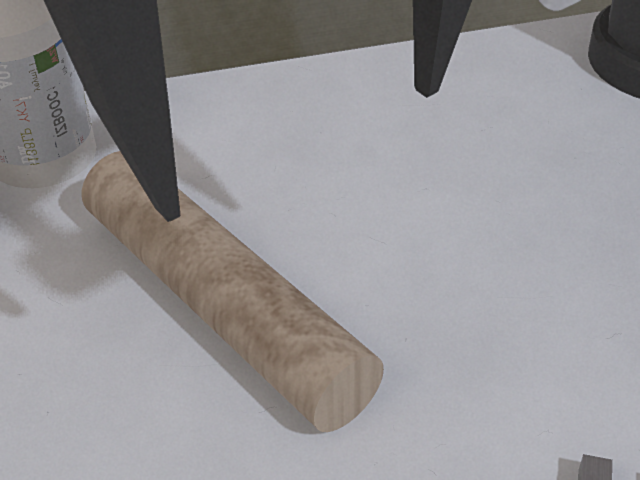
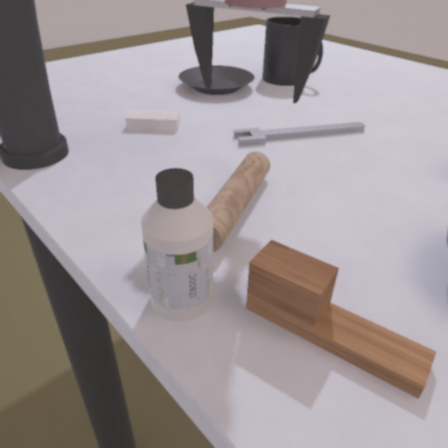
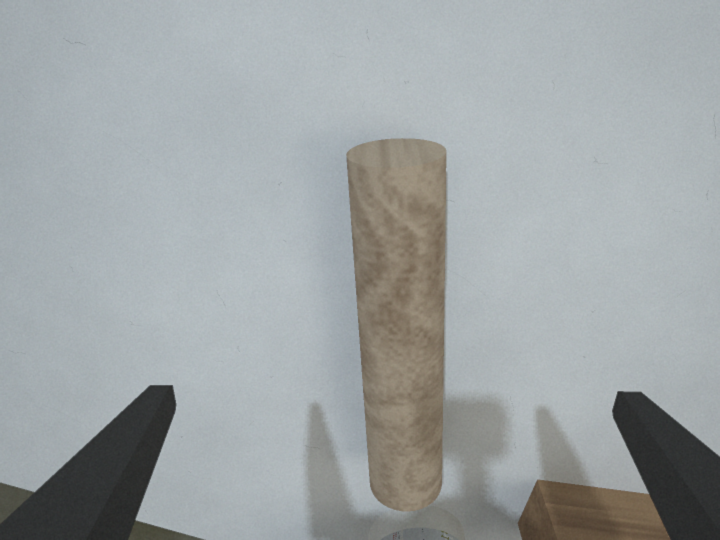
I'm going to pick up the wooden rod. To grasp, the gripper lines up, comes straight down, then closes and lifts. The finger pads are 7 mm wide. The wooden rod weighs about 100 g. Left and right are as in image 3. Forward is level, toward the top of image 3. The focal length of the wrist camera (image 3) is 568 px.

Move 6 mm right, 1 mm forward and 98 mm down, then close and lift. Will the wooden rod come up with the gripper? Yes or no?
Yes

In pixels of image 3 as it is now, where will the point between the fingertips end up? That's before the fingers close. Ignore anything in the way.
(399, 222)

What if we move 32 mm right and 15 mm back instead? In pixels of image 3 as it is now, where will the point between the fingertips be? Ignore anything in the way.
(527, 446)

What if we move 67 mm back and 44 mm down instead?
(383, 461)

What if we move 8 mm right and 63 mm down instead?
(409, 268)

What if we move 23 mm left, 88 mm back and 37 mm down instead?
(318, 517)
